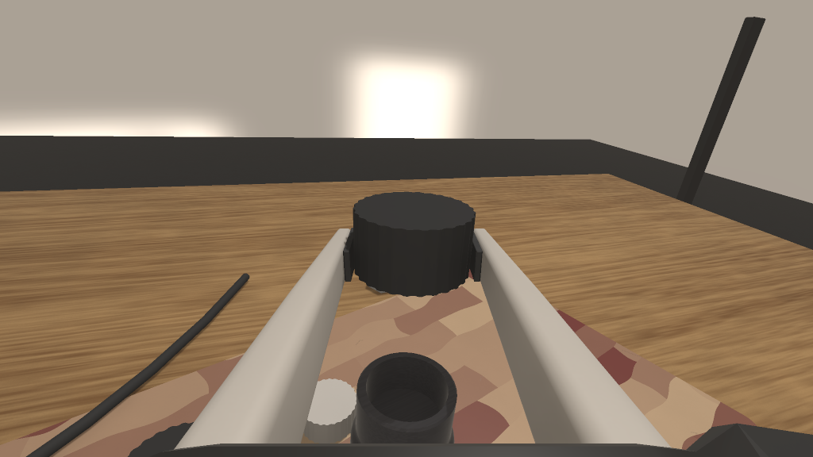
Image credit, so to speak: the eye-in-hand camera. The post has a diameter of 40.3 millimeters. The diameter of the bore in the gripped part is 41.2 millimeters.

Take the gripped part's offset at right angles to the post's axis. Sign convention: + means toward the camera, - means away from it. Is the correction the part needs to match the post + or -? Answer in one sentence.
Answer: The correction is +.
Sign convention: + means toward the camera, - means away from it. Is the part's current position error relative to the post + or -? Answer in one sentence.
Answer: The error is -.
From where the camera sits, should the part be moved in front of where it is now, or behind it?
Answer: in front
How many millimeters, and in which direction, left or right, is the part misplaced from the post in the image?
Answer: 2.9 mm, left
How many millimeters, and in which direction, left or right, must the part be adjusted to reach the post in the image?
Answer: 2.9 mm, right
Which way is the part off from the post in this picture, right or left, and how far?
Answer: Left, 2.9 mm
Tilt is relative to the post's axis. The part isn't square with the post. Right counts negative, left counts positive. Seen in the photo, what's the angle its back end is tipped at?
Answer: 2°
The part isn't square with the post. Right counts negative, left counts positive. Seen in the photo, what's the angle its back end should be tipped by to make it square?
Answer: -2°
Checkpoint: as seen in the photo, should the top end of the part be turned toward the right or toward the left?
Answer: right
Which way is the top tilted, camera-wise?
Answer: Away from the camera.
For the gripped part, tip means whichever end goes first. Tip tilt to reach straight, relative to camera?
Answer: 3° away from the camera.
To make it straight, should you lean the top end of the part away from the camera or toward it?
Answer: toward
